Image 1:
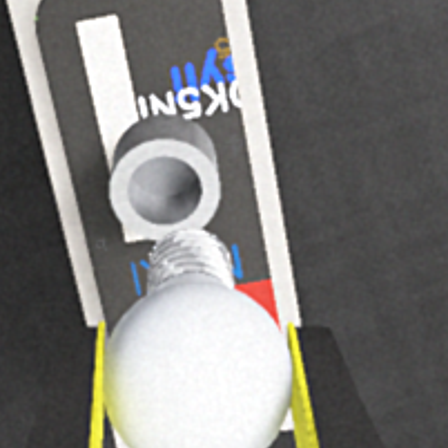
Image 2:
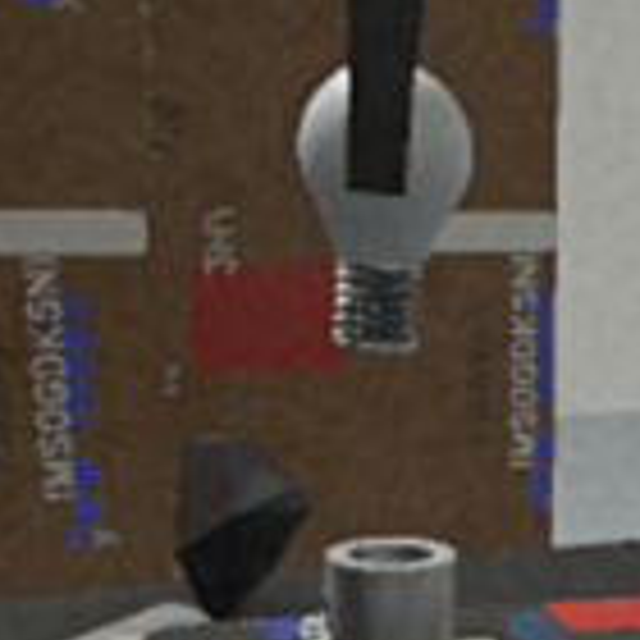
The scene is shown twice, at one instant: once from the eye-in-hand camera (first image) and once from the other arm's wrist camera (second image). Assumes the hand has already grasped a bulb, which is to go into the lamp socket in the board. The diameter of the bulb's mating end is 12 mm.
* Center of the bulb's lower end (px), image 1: (189, 262)
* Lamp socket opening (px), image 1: (164, 191)
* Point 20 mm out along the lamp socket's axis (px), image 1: (165, 244)
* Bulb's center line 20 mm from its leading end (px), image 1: (194, 347)
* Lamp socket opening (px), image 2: (391, 553)
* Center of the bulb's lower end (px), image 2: (374, 345)
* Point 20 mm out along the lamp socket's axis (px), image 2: (388, 415)
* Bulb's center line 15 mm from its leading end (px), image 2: (381, 235)
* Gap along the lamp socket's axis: 29.3 mm
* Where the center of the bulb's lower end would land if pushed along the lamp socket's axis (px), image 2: (379, 548)
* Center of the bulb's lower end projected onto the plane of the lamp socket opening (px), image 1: (184, 181)
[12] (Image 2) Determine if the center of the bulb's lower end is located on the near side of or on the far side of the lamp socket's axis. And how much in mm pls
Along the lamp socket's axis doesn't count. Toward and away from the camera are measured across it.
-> 3.3 mm to the far side
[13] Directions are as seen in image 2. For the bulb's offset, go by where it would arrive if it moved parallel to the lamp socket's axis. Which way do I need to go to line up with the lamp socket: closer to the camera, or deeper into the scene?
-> Closer to the camera.
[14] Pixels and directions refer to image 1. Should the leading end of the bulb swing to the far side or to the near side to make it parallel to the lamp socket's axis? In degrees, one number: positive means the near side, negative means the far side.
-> -5
